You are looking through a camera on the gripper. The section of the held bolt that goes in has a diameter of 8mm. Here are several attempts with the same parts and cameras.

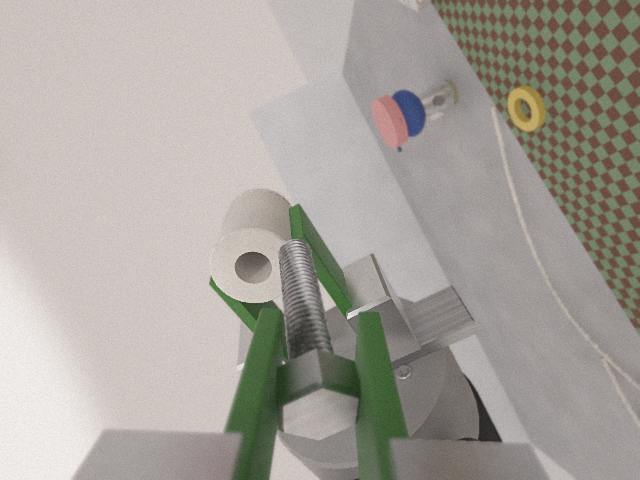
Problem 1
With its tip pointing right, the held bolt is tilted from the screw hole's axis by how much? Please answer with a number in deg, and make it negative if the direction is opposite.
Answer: -5.4
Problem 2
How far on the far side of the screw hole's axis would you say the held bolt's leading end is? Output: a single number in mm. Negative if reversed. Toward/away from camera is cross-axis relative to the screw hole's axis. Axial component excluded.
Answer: -6.4
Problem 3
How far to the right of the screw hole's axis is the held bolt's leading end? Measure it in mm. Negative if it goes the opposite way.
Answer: 9.5
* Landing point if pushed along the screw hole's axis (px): (294, 248)

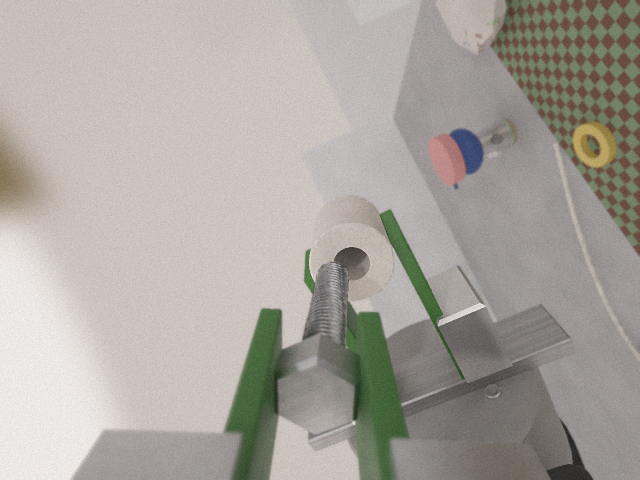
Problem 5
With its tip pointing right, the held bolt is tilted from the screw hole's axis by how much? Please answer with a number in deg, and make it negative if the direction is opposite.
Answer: 2.7
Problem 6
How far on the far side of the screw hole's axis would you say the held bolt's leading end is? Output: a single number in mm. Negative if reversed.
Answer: 1.8
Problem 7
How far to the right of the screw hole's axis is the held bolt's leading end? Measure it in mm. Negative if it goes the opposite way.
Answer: -4.6
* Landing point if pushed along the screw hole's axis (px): (333, 271)

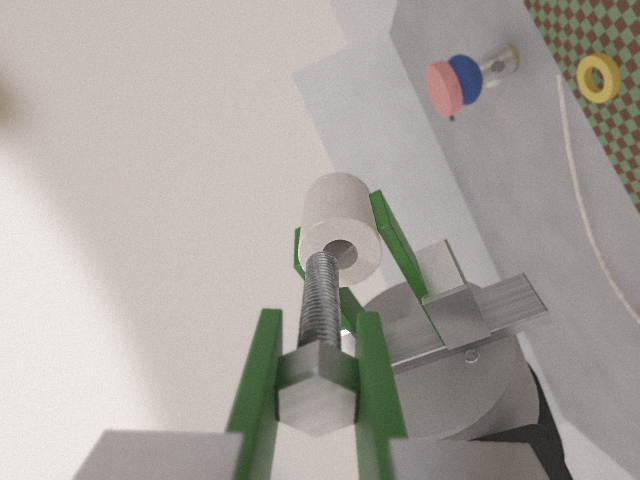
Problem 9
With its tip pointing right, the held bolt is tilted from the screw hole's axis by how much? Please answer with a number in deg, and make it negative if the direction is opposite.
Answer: 0.0
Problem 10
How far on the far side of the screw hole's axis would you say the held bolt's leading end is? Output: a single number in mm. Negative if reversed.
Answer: -0.4
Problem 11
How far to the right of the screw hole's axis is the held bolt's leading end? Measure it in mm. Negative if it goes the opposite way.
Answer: -4.4
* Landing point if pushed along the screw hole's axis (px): (322, 253)
